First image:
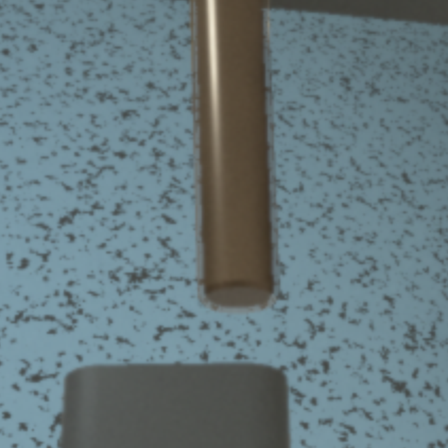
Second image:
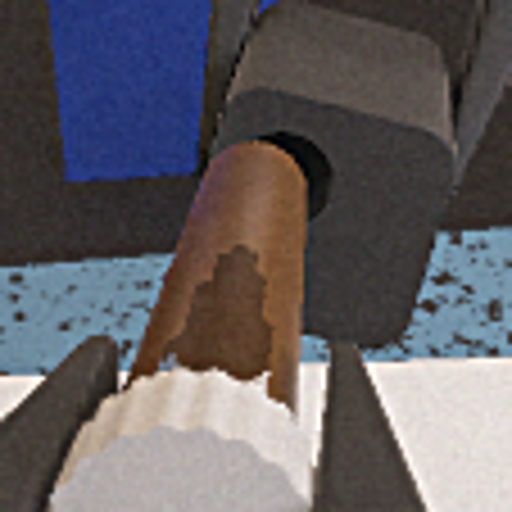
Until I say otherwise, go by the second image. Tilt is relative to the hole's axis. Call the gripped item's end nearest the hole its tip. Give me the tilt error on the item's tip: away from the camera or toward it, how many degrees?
Away from the camera, 9°
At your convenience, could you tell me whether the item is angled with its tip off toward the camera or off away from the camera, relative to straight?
Away
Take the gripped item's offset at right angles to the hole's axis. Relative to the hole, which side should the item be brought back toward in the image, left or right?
Right
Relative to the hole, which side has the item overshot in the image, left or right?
Left
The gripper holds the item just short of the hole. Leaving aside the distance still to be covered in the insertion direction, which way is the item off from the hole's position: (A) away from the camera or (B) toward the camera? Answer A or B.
B
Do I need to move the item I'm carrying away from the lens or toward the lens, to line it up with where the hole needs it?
I need to move it away from the lens.
